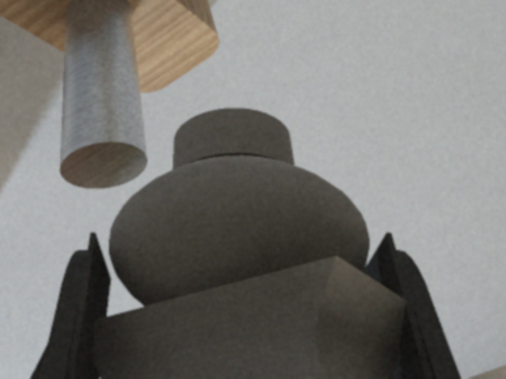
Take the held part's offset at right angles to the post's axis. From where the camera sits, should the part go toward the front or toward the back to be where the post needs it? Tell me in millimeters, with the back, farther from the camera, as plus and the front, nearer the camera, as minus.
+13.9 mm
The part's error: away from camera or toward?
Toward the camera.
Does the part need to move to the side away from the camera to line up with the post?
Yes
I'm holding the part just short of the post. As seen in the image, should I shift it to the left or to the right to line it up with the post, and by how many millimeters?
To the left, 32.1 mm
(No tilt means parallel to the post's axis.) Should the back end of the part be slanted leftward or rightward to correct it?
It should be slanted rightward.
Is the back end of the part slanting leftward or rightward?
It slants leftward.
